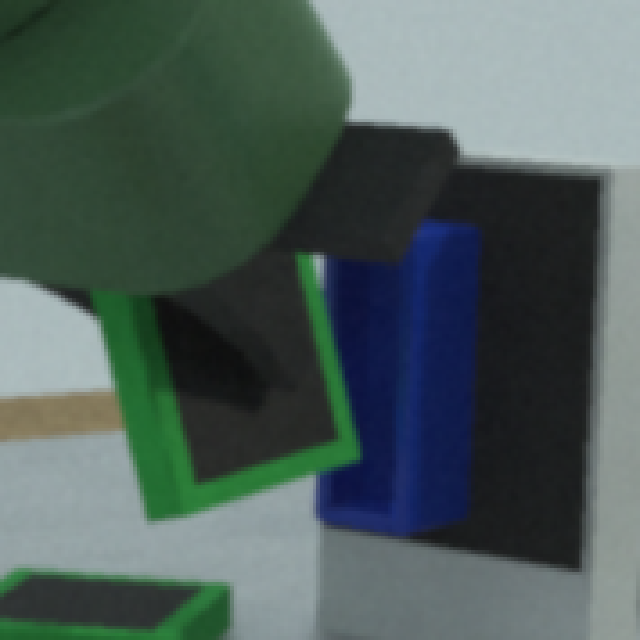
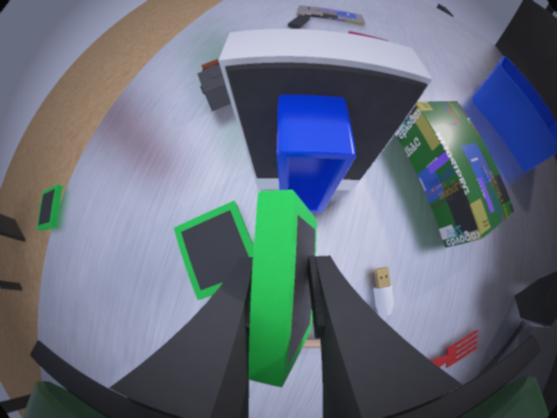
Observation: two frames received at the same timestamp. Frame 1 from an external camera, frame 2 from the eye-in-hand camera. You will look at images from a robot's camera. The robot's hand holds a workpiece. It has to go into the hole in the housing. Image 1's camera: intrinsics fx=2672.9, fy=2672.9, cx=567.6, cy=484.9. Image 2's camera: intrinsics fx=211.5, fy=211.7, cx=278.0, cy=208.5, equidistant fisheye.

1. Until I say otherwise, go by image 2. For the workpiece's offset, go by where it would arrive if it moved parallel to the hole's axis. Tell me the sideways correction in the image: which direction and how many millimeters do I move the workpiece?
Right, 4.1 mm
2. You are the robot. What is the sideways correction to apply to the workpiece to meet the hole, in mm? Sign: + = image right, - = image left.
+4.1 mm
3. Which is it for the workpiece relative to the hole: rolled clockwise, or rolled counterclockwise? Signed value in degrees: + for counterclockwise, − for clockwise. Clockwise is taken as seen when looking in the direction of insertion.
15
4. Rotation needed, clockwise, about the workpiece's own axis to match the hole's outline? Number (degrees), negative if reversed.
15
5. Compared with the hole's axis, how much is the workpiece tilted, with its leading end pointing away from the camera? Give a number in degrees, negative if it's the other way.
-5
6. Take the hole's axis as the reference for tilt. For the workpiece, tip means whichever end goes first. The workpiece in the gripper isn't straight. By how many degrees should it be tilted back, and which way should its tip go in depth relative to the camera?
5°, tip away from the camera
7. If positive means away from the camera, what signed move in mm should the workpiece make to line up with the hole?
+7.4 mm
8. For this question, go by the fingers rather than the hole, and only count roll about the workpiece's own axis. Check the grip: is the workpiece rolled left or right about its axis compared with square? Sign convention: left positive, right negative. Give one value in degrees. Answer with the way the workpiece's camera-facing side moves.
15
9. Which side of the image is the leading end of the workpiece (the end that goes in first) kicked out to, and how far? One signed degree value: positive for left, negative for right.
-3°
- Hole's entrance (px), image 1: (363, 379)
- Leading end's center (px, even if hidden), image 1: (316, 343)
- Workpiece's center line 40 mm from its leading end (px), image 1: (168, 383)
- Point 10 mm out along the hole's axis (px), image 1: (330, 385)
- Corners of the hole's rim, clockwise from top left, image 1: (336, 241), (400, 248), (390, 517), (327, 506)
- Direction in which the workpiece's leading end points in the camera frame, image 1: [0.56, -0.22, 0.80]
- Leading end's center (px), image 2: (296, 208)
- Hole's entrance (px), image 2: (307, 192)
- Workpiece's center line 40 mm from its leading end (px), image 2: (289, 328)
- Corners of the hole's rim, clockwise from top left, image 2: (289, 158), (342, 160), (316, 211), (287, 210)
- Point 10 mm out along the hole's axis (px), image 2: (308, 218)
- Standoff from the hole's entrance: 8.4 mm
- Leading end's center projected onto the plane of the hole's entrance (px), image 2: (295, 185)
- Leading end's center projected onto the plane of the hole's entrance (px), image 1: (344, 339)
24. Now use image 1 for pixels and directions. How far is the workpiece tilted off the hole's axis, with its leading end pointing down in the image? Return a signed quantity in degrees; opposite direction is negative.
-5
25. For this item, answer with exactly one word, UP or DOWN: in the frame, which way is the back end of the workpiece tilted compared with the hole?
DOWN
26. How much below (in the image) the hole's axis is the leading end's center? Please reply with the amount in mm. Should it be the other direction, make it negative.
-7.9
